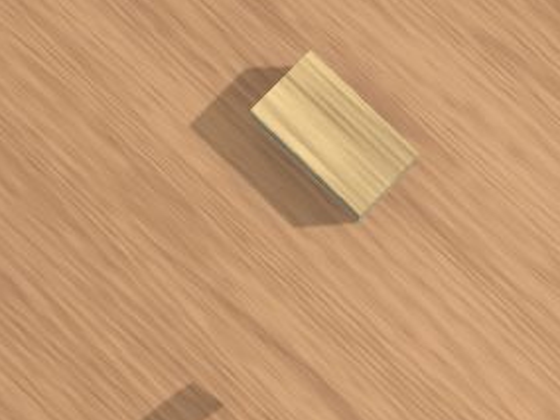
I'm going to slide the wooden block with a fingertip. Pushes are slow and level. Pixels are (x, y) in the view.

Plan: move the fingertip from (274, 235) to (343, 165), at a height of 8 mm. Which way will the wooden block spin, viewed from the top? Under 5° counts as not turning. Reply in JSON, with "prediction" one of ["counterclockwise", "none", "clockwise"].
{"prediction": "counterclockwise"}
